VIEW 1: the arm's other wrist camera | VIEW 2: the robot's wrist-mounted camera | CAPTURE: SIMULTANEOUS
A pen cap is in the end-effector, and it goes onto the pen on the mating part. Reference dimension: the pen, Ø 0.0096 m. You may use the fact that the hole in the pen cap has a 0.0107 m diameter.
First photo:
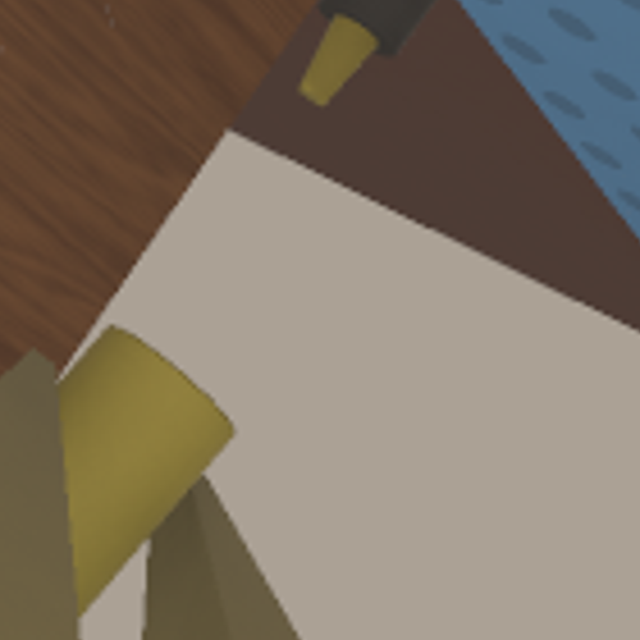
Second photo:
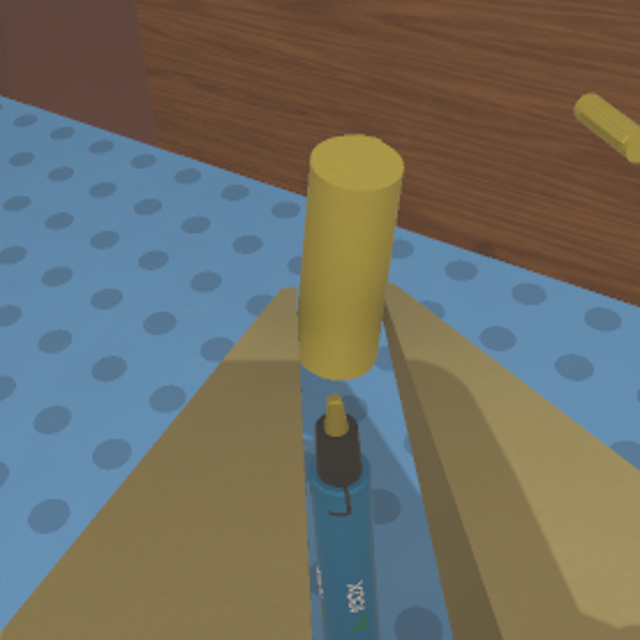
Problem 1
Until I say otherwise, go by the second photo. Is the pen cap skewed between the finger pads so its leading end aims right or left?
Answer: Left
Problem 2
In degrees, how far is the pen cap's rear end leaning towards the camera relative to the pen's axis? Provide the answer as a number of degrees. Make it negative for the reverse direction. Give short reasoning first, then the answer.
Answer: If it were straight, the pen cap would be seen about 47° from end-on
It's seen about 44° from end-on
Its rear end leans 47 - 44 = 3° towards the camera, so its leading end points away from the camera
Answer: 3
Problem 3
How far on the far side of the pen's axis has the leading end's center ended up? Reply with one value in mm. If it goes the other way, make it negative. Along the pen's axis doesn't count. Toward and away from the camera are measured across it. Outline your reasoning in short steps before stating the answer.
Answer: The second photo: leading end at (335, 349), pen at (334, 399)
The first photo: leading end at (172, 378), pen at (311, 97)
Let g be the gap along the axis, d the offset away from the second photo's camera, and s the offset to the right in the second photo
s ≈ 0.9 mm
In the second photo it looks 7.9 mm out along the axis: 0.71 g + 0.71 d = 7.9
In the first photo it looks 25.6 mm out along the axis: 0.98 g + 0.19 d - 0.05 s = 25.6
Solving: g = 29.8 mm, d = -18.7 mm
Answer: -18.7
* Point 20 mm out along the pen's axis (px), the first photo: (190, 274)
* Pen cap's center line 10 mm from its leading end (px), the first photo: (94, 469)
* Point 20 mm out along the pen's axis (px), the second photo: (328, 320)
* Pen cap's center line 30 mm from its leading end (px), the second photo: (351, 209)
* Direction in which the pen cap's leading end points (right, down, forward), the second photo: [-0.05, 0.86, 0.50]
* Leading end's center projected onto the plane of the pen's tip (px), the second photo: (344, 474)
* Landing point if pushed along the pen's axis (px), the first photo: (371, 86)
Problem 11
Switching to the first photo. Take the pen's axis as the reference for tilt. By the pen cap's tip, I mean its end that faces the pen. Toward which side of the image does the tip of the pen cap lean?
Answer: Right
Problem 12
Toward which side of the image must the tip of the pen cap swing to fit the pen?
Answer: Left
